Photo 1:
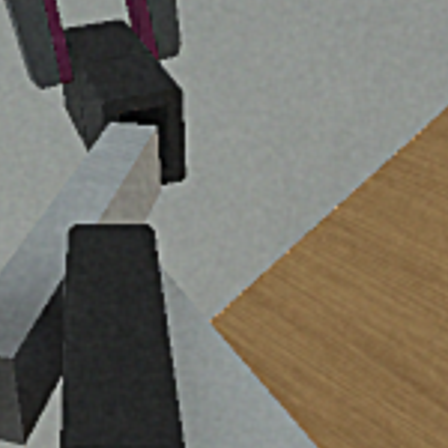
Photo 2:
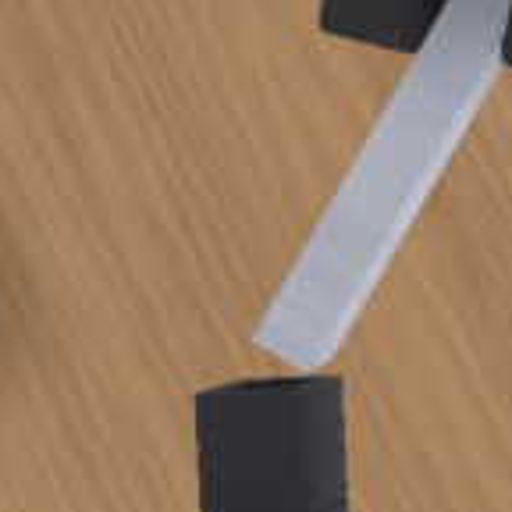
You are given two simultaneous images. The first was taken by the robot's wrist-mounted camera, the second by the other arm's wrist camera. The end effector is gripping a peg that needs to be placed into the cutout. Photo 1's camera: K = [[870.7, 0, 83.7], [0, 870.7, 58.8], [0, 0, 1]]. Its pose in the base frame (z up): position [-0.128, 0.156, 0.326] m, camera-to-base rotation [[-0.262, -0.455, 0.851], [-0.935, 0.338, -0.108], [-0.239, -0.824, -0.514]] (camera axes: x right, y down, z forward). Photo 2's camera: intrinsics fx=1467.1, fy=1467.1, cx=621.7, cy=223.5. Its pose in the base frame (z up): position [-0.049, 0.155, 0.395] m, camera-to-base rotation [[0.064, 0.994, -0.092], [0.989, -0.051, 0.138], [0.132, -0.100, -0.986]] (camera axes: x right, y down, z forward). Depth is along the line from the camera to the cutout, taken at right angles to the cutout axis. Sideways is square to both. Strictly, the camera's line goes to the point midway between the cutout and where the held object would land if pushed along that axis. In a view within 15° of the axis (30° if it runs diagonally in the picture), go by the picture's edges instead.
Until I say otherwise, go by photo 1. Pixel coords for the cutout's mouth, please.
(145, 142)
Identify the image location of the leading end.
(135, 157)
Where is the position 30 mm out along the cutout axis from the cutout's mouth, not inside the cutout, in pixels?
(252, 306)
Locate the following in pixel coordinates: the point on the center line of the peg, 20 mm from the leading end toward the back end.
(72, 258)
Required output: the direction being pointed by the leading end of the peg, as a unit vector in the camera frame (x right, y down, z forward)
[0.34, -0.37, 0.86]
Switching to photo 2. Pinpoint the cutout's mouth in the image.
(271, 384)
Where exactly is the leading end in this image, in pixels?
(292, 350)
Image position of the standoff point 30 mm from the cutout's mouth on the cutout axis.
(253, 38)
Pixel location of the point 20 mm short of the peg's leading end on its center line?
(408, 151)
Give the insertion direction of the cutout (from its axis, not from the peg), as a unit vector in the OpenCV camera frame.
[0.05, 1.00, 0.00]
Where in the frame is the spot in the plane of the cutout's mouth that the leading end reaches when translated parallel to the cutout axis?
(294, 383)
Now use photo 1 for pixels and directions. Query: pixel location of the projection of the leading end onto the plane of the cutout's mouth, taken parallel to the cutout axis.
(128, 145)
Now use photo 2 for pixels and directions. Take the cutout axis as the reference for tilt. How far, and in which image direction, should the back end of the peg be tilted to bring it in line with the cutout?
32° to the left
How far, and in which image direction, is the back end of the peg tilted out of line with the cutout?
32° to the right
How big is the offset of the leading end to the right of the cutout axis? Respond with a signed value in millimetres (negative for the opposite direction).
1.9
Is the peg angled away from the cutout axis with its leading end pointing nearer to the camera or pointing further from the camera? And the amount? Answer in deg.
13 deg further
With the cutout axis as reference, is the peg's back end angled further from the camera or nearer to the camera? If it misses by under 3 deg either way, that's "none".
Nearer
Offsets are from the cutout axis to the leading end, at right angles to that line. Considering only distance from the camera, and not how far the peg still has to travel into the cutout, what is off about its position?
It is too close to the camera
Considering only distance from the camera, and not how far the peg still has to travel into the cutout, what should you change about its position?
Move it farther from the camera
